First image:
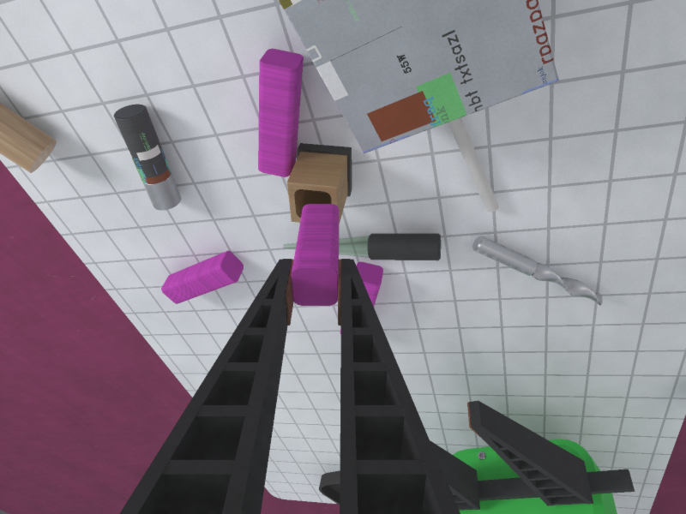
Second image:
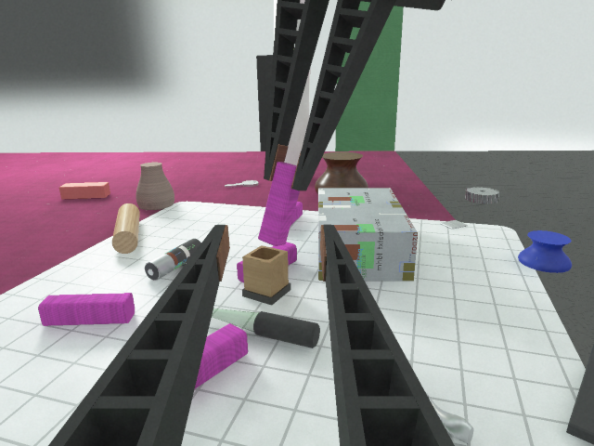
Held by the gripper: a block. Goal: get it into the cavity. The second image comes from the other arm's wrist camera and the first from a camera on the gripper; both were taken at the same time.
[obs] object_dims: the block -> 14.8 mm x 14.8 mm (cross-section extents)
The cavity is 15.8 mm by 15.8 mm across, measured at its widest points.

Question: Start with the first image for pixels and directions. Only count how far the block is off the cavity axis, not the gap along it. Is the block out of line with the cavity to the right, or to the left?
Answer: right
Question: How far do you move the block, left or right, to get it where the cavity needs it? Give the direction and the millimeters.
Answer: 5.0 mm left
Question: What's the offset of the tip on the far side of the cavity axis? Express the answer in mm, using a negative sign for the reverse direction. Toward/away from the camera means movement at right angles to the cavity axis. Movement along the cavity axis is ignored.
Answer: -1.8
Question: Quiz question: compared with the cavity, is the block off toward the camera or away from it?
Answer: Toward it
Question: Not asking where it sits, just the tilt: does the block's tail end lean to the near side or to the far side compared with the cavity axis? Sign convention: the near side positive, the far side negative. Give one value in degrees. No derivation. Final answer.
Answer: +17
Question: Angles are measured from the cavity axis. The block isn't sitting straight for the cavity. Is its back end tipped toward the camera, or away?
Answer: Toward
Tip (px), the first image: [321, 220]
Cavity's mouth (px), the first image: [313, 205]
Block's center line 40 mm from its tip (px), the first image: [316, 271]
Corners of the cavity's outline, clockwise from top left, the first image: [293, 188], [331, 192], [332, 221], [296, 218]
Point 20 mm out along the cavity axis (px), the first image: [302, 236]
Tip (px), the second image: [271, 241]
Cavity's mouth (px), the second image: [265, 253]
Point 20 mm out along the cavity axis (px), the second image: [264, 224]
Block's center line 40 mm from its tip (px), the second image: [287, 180]
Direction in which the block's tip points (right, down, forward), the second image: [-0.26, 0.94, 0.20]
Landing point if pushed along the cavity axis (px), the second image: [272, 255]
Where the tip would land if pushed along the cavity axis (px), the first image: [325, 206]
